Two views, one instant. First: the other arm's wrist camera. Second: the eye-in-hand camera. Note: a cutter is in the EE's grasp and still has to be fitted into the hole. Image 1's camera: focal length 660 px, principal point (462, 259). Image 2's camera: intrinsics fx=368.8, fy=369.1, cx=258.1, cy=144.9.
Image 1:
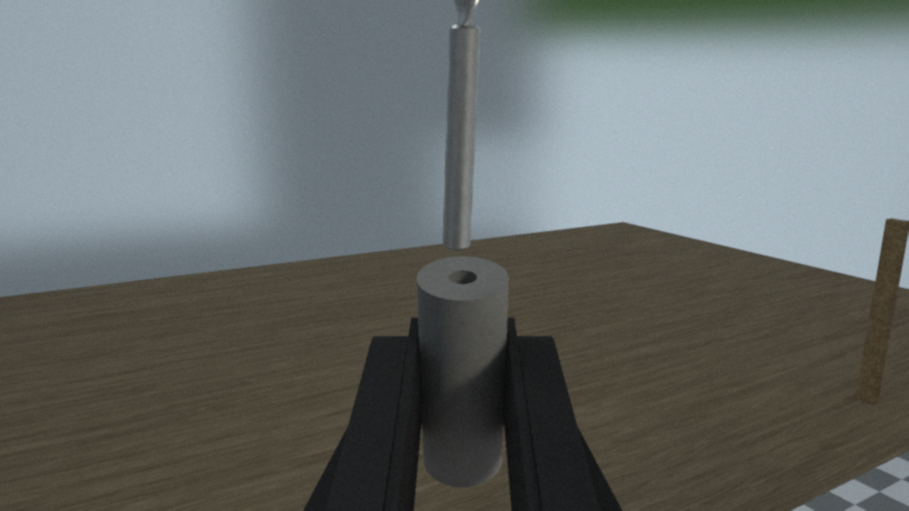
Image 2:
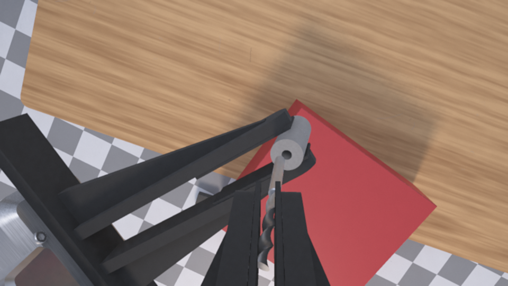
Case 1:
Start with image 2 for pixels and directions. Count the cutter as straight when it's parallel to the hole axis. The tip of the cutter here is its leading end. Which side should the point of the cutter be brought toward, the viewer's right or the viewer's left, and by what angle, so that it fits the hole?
The viewer's right, 5°
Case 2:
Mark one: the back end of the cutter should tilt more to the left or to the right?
left
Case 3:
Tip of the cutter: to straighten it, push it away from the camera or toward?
Toward
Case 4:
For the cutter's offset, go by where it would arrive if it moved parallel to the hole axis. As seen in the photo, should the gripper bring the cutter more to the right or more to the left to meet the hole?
It should bring it more to the right.
